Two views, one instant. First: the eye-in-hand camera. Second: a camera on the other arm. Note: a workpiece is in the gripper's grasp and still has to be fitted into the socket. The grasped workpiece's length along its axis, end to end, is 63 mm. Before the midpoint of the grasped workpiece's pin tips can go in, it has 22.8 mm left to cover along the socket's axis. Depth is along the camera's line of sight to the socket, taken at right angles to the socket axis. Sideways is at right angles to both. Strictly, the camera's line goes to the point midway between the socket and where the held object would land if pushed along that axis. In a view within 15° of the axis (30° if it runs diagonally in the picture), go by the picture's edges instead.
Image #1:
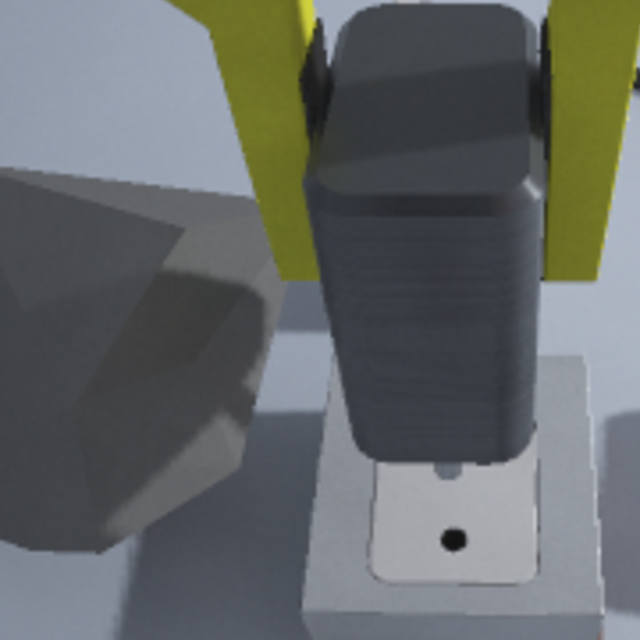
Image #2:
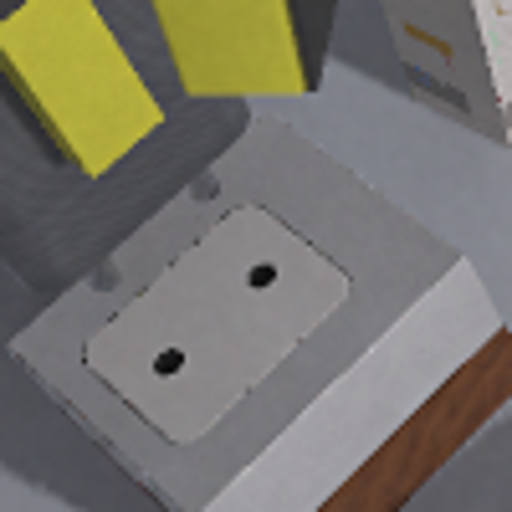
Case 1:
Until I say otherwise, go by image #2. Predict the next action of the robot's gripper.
It's lined up and straight, so guide it straight in.
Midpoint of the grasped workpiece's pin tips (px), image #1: [450, 419]
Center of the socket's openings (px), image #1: [455, 492]
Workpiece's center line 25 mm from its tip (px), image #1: [443, 315]
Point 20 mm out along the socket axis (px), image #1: [451, 429]
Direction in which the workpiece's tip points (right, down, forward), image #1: [0.00, 0.70, 0.71]
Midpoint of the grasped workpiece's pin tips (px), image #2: [158, 237]
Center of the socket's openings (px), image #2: [215, 318]
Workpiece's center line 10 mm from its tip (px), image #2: [131, 198]
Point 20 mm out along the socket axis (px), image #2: [165, 248]
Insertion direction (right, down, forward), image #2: [0.17, 0.63, 0.76]
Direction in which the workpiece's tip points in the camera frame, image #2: [0.17, 0.63, 0.76]
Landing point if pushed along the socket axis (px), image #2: [216, 318]
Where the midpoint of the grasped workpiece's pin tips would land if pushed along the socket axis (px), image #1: [455, 491]
